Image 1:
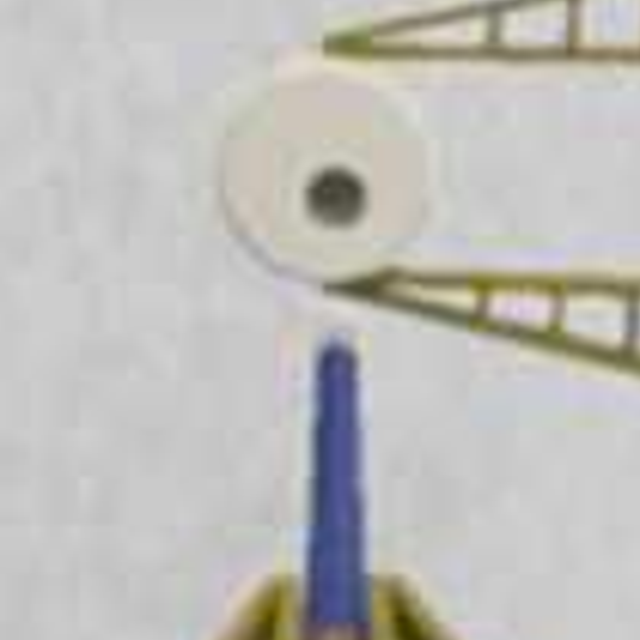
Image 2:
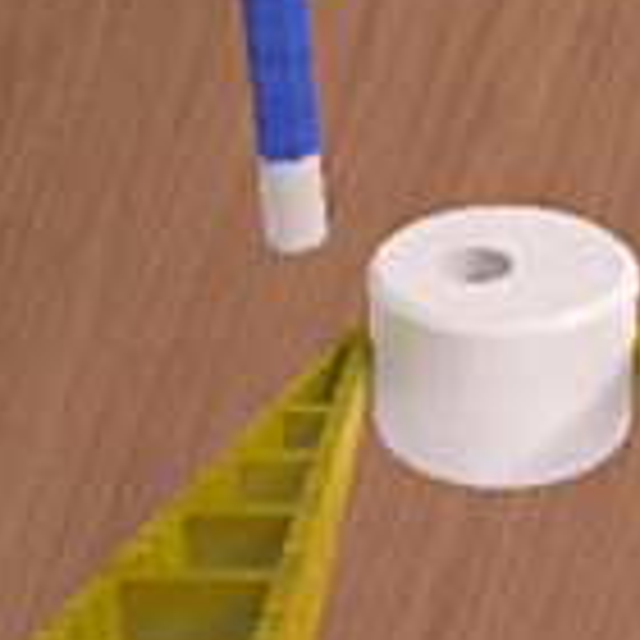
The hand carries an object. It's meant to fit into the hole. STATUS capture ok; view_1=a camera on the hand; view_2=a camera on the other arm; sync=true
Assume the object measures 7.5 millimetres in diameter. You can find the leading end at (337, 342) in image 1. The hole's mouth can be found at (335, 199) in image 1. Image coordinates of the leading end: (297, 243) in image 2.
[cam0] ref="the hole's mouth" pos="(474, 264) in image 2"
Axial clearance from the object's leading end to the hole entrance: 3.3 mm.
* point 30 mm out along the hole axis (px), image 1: (337, 233)
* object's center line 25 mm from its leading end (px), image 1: (336, 387)
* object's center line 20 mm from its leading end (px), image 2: (282, 94)
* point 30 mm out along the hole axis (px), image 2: (472, 39)
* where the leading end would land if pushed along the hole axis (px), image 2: (299, 266)
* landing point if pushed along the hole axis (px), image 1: (336, 337)
